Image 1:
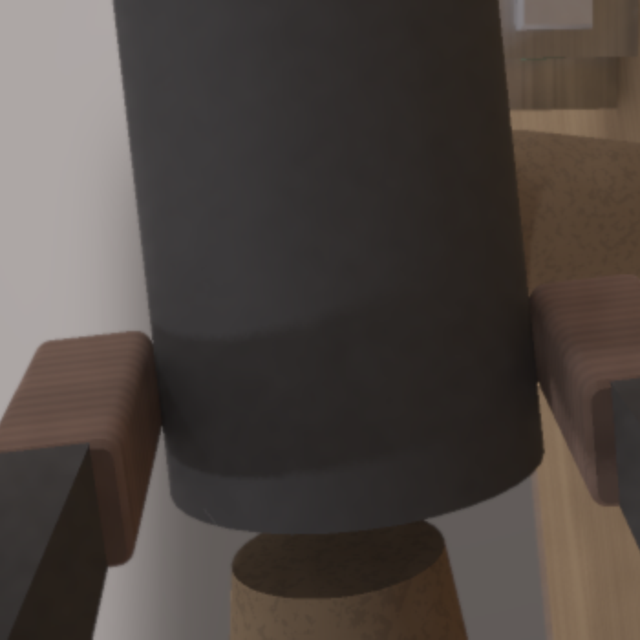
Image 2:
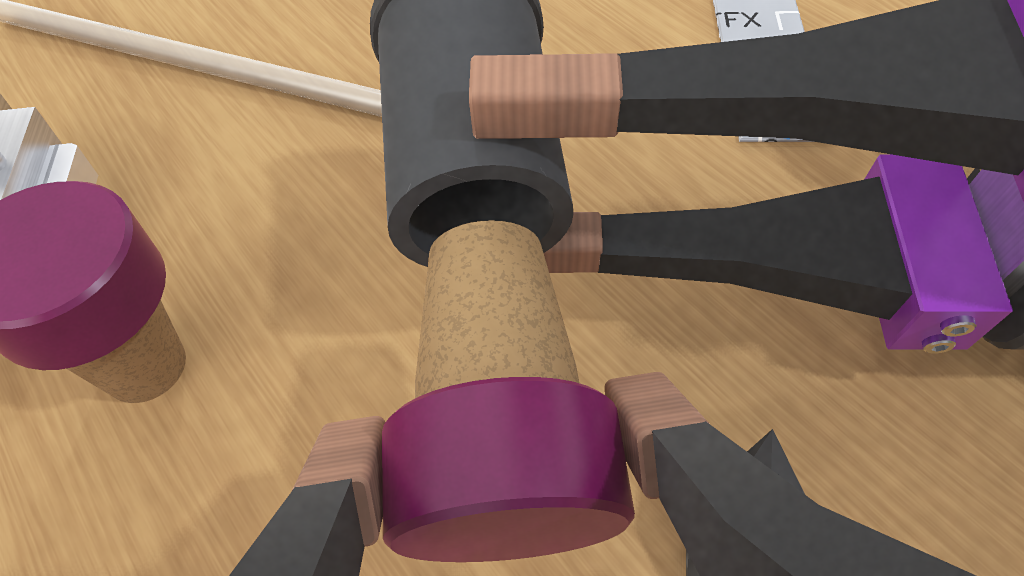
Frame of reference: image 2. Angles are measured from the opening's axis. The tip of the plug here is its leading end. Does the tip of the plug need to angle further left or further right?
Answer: Further left
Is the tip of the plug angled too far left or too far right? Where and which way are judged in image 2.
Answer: Too far right
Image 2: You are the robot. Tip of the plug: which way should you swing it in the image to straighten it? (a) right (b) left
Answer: b
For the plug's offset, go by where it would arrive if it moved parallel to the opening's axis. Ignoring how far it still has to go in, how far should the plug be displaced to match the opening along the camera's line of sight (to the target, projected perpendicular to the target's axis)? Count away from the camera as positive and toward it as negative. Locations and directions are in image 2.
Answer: +2.5 mm
